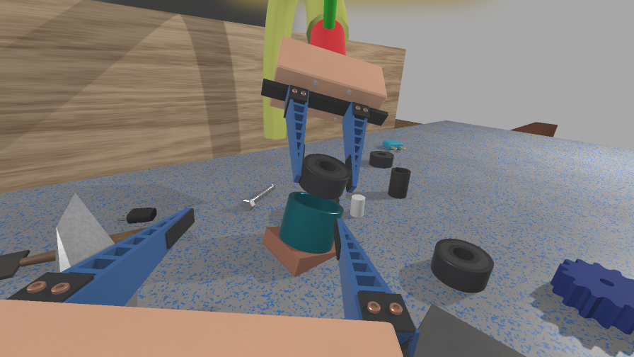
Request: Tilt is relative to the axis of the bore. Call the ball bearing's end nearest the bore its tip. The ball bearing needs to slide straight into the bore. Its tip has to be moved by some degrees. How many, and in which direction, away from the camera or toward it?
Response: 20 degrees, toward the camera.

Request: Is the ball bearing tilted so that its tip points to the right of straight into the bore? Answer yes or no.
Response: no

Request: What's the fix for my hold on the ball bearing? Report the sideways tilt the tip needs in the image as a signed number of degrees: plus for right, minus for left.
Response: 3°

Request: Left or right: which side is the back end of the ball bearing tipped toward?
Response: Right
